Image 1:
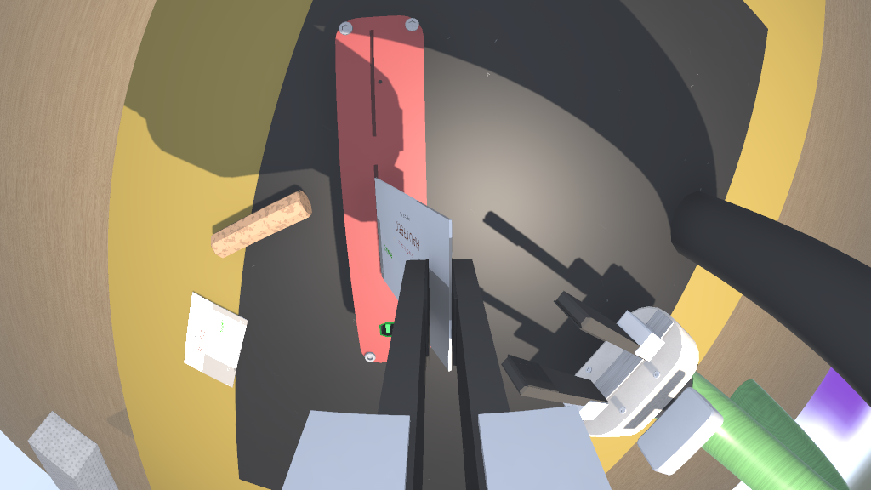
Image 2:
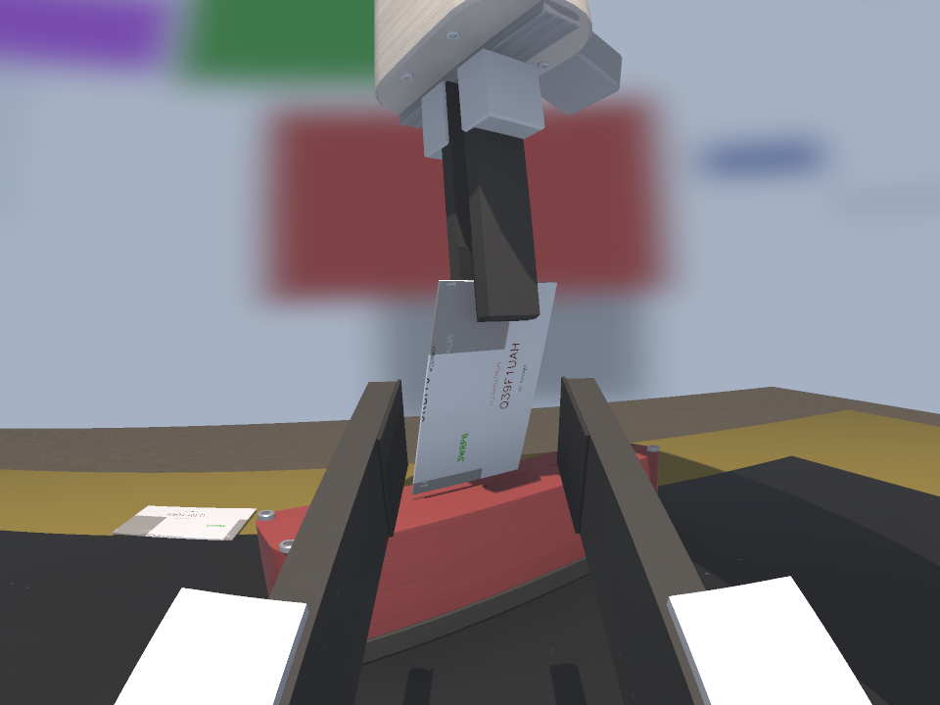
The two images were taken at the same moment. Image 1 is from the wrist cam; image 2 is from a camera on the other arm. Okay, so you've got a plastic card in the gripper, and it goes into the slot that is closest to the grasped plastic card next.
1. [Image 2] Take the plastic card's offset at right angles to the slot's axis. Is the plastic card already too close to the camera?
Yes

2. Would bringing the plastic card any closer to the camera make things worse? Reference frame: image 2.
Yes

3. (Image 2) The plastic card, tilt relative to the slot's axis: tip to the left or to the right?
left

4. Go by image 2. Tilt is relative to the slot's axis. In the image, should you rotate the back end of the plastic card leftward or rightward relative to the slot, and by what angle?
Leftward, 10°

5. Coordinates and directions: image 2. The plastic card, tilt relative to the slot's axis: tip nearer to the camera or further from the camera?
further

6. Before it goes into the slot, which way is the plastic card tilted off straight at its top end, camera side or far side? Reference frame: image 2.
Camera side

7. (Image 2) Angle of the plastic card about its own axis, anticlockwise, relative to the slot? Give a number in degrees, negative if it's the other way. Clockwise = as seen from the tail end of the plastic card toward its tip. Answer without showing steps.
0

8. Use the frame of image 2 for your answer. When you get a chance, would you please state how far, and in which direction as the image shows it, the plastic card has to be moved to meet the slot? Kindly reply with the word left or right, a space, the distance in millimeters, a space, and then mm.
right 5 mm

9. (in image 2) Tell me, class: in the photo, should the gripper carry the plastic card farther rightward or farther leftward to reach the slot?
It should carry it farther rightward.
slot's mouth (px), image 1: (378, 217)
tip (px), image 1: (378, 228)
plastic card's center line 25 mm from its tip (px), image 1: (392, 243)
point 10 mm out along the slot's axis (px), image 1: (377, 222)
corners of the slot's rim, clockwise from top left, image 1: (373, 165), (377, 165), (383, 265), (380, 265)
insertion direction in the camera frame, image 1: [-0.08, -0.34, 0.94]
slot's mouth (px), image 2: (479, 484)
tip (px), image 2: (468, 481)
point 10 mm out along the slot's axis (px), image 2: (478, 462)
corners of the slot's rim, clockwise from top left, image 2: (423, 497), (525, 471), (528, 472), (425, 498)
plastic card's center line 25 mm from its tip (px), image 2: (477, 430)
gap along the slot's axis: 3 mm
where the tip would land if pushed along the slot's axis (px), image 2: (468, 487)
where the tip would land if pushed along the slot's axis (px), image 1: (379, 227)
